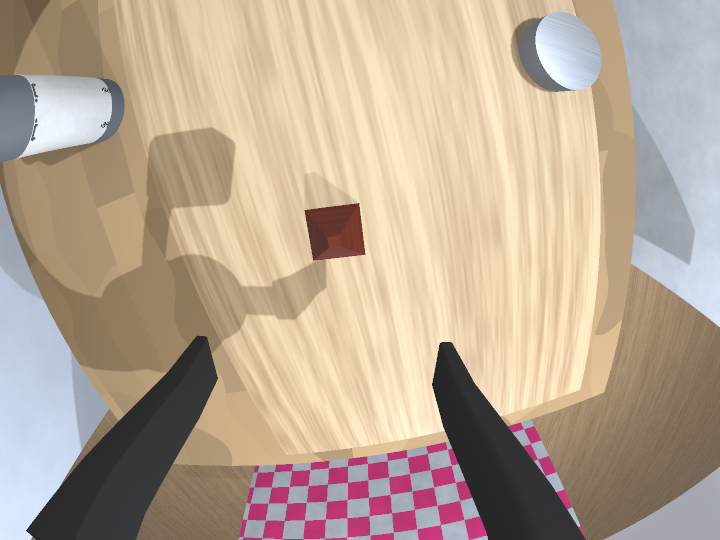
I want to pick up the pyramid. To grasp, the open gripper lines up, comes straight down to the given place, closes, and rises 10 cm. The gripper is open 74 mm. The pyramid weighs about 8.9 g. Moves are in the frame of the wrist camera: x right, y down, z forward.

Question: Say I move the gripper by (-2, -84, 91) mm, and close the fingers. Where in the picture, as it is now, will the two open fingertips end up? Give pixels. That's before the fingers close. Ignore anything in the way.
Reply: (274, 180) and (398, 180)

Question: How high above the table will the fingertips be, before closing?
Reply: 13 mm

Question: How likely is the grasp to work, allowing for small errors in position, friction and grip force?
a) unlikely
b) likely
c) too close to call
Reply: a

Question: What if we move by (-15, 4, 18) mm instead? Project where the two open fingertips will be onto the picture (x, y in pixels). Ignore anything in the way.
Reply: (199, 354) and (386, 362)

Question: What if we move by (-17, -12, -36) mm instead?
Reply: (101, 338) and (395, 357)

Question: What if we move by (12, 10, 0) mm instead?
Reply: (247, 390) and (468, 391)

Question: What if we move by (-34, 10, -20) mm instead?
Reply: (104, 393) and (325, 422)
